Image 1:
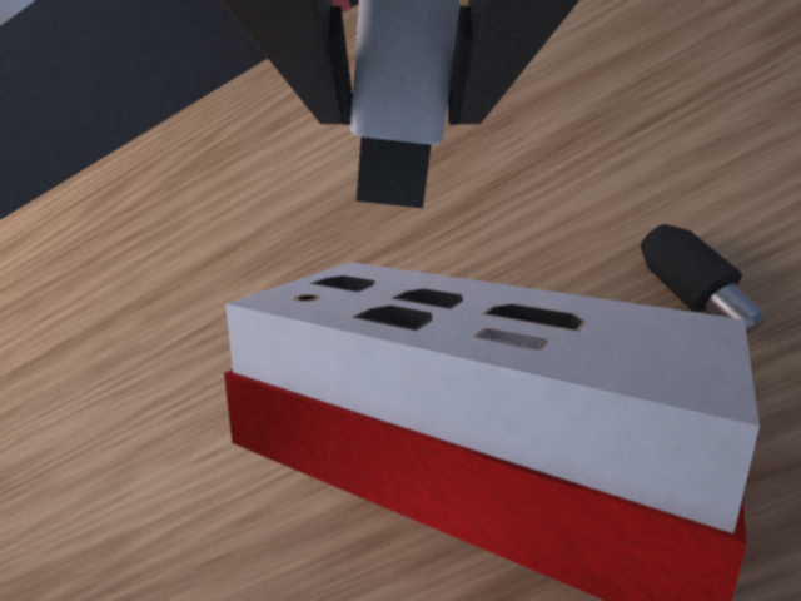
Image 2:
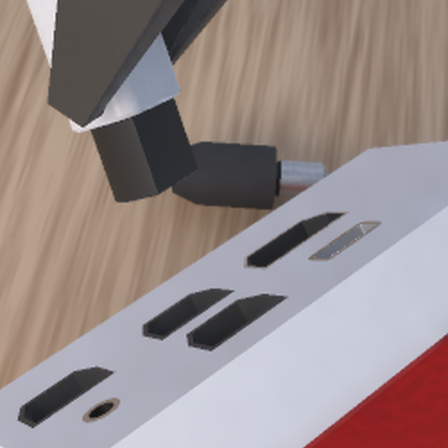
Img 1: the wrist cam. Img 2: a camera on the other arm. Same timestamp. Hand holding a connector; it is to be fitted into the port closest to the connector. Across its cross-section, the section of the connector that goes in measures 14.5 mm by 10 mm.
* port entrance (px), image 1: (397, 315)
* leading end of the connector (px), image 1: (390, 200)
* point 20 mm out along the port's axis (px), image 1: (396, 232)
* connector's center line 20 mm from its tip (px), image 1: (399, 105)
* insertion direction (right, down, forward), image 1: [0.00, 0.95, 0.30]
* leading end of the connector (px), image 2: (155, 188)
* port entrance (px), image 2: (230, 320)
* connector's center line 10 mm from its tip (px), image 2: (135, 132)
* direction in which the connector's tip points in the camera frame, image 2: [0.33, 0.94, 0.10]
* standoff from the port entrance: 26.8 mm
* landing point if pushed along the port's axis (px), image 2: (222, 325)
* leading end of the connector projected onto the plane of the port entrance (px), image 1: (390, 314)

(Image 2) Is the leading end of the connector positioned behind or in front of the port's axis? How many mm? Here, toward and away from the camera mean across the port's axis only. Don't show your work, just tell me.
0.6 mm in front

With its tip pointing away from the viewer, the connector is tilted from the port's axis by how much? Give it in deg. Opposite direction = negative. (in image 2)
-3

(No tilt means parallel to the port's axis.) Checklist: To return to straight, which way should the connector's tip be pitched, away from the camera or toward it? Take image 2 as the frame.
The tip should be pitched 3° away from the camera.

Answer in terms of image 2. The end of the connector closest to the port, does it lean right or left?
It leans left.

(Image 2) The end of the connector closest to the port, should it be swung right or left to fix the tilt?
It should be swung right.

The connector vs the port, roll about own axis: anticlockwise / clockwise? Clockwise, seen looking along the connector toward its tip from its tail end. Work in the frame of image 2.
anticlockwise

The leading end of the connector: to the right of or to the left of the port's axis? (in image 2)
left

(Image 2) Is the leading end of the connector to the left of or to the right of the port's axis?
left

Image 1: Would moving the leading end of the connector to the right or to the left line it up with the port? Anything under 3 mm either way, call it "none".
none

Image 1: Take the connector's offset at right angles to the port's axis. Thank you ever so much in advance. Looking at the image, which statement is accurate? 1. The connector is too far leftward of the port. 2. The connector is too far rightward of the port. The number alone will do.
1

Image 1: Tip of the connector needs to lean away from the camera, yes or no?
No

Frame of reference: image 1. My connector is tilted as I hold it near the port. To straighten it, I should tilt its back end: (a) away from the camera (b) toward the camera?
a
